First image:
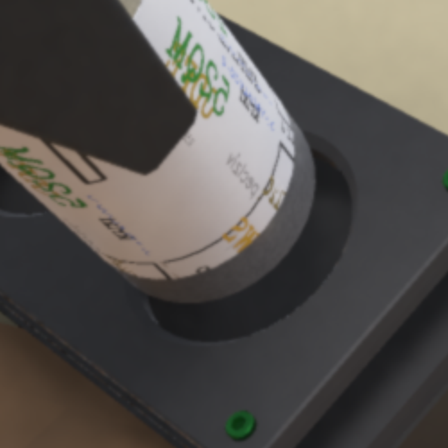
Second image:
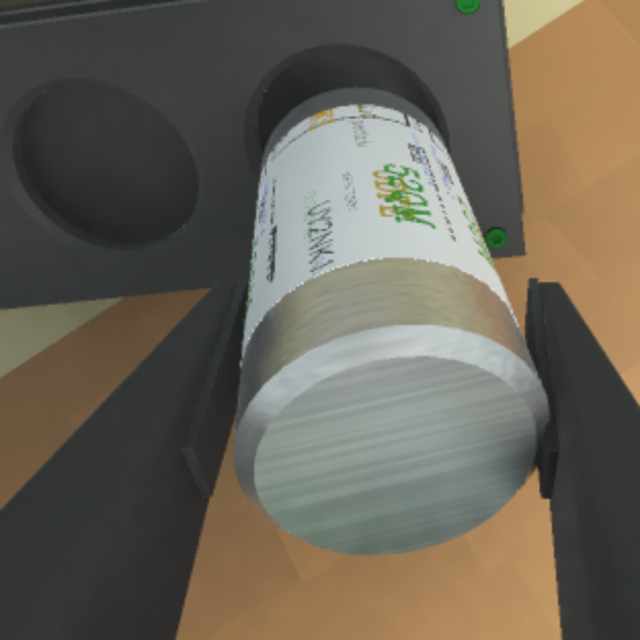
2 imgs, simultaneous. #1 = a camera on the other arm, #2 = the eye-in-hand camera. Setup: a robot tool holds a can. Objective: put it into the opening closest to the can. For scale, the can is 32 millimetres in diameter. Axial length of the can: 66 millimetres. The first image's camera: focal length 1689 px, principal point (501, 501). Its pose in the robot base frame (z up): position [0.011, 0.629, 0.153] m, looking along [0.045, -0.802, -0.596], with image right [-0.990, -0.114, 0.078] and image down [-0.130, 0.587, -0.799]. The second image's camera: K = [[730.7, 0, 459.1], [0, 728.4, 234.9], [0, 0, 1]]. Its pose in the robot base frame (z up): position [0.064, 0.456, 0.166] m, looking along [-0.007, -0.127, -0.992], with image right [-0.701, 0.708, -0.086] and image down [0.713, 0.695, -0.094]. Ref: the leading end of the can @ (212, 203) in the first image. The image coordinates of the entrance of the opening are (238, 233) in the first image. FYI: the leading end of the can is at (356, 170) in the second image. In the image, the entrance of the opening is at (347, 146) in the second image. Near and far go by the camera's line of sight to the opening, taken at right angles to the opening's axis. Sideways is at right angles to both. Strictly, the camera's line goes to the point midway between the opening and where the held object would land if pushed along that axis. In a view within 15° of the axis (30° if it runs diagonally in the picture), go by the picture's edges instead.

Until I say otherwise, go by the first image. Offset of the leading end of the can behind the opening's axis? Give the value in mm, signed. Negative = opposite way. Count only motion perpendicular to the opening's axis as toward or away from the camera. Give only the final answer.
-3.2
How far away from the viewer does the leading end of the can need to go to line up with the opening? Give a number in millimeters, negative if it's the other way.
+3.2
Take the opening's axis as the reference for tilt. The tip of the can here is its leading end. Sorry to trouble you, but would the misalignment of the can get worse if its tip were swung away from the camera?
Yes
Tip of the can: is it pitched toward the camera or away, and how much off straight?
Away, 12°
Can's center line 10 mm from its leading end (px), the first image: (182, 169)
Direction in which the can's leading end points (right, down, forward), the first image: [0.25, 0.30, 0.92]
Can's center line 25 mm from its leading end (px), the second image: (367, 246)
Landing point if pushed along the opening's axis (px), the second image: (364, 148)
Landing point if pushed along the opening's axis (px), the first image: (247, 246)
